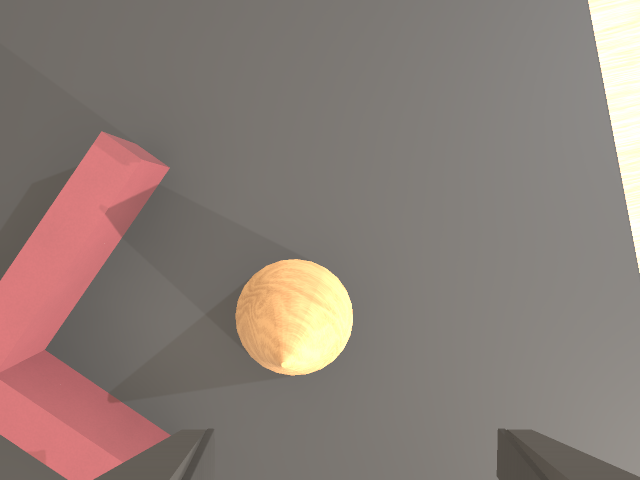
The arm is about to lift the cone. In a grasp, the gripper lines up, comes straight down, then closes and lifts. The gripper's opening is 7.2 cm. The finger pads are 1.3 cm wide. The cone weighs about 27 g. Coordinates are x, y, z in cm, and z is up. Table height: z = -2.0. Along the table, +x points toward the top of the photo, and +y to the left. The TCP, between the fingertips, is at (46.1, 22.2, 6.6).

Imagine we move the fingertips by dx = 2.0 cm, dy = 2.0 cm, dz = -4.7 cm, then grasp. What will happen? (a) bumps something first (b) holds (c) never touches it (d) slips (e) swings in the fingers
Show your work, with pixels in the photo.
Open fingertips: (185, 329) and (391, 329)
Their height above the table: 3.9 cm
Way in: clear.
The fingers overlap it by 2.4 cm from their tips.
Width at the pads: 1.9 cm
Once gripped, the pads press on it about 20° from head-on.
Weight: about 27 g
Center of mass: (292, 326), 0.3 cm horizontally from the middle of where it's gripped
The pads can hold that.
Answer: b

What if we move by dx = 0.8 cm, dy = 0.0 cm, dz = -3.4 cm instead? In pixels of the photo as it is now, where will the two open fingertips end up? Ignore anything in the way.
(237, 376) and (458, 376)
